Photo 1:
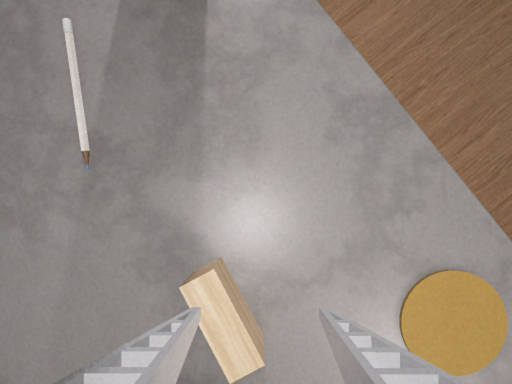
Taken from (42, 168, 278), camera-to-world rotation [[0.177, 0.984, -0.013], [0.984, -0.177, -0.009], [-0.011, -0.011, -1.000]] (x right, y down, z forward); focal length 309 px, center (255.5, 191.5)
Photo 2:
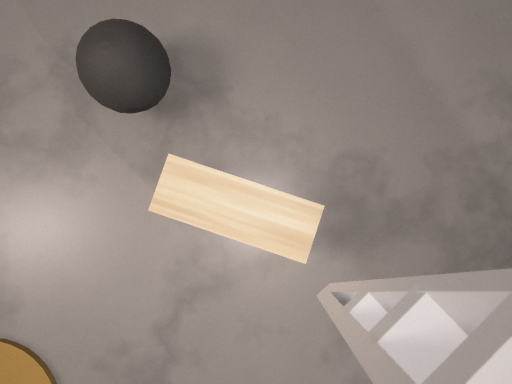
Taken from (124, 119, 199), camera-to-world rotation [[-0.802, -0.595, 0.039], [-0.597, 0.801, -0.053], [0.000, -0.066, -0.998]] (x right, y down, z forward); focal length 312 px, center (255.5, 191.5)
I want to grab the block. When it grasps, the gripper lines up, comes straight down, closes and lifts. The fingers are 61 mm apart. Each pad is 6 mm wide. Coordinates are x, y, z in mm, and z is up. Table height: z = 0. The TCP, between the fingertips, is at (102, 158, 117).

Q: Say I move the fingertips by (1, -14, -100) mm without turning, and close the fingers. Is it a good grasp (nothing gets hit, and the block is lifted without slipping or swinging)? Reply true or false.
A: false

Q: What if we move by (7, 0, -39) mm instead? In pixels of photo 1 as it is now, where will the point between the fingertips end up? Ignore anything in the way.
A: (261, 299)

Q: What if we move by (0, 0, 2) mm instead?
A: (259, 314)
